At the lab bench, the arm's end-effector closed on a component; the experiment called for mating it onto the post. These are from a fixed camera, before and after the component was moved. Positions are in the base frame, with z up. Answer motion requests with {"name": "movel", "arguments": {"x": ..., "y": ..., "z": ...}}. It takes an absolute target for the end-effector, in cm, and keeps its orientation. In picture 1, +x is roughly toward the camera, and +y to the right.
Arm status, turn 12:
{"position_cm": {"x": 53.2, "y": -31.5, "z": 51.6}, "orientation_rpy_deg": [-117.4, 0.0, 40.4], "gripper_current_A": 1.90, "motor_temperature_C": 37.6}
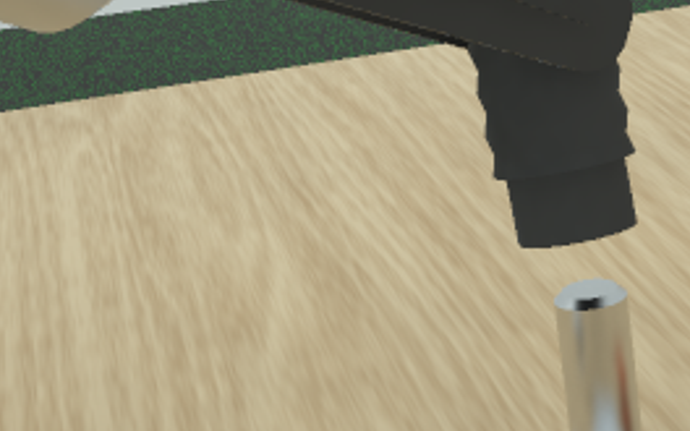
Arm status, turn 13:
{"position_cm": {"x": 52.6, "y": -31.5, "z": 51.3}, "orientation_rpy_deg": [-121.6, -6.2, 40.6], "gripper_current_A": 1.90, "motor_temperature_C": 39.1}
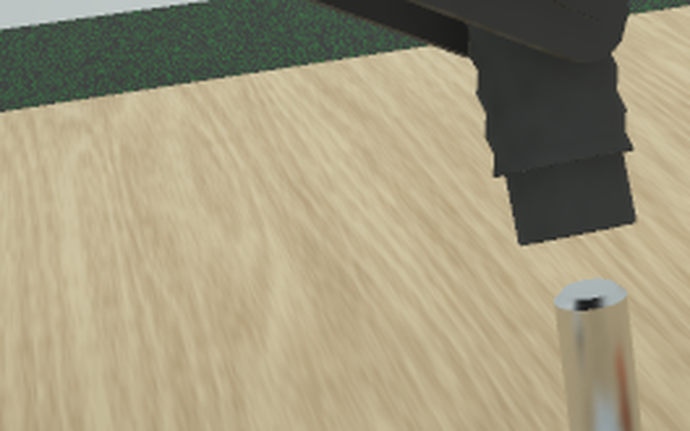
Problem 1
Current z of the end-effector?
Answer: 51.3 cm
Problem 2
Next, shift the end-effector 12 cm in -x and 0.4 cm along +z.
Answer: {"name": "movel", "arguments": {"x": 40.6, "y": -31.5, "z": 51.7}}
